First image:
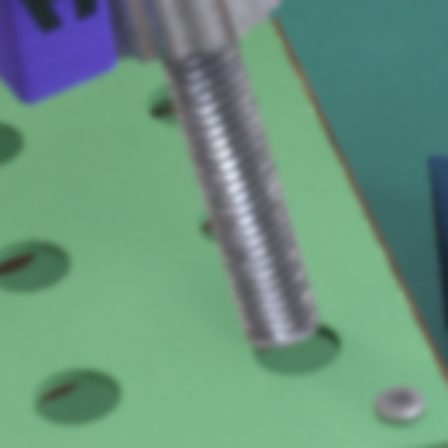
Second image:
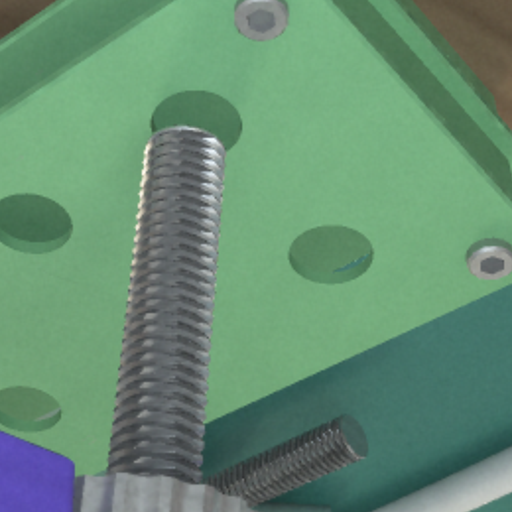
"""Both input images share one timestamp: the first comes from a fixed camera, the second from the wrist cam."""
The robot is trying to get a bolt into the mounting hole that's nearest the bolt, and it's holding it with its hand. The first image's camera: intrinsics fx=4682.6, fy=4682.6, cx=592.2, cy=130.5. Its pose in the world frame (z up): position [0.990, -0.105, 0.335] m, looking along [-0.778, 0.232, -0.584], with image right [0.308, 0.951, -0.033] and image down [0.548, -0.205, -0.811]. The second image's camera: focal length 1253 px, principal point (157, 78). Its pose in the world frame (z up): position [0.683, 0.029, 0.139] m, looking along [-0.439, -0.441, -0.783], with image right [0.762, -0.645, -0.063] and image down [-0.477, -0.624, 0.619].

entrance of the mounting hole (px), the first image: (296, 347)
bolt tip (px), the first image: (283, 328)
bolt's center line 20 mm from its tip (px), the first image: (232, 158)
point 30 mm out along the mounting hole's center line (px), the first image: (274, 102)
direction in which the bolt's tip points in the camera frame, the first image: [0.22, 0.85, 0.47]
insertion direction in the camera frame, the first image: [0.03, 0.81, 0.58]
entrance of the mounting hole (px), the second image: (196, 125)
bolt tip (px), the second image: (186, 147)
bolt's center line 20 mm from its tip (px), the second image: (167, 332)
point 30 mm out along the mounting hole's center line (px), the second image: (181, 373)
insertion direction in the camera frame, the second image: [0.06, -0.62, 0.78]
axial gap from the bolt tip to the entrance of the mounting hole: 1.2 mm
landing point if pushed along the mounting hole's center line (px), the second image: (186, 139)
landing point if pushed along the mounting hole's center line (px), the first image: (284, 338)

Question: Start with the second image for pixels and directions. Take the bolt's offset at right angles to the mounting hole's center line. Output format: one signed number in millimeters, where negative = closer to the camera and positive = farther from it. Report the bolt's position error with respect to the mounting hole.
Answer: 1.8

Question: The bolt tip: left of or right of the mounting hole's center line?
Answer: left

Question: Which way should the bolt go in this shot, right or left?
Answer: It should go right.

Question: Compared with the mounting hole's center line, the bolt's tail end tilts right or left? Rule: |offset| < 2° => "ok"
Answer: ok

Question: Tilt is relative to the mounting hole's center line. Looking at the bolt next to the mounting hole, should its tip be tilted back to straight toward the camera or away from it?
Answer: Its tip should be tilted back away from the camera.

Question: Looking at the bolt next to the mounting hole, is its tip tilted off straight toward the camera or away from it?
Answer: Its tip is tilted off toward the camera.
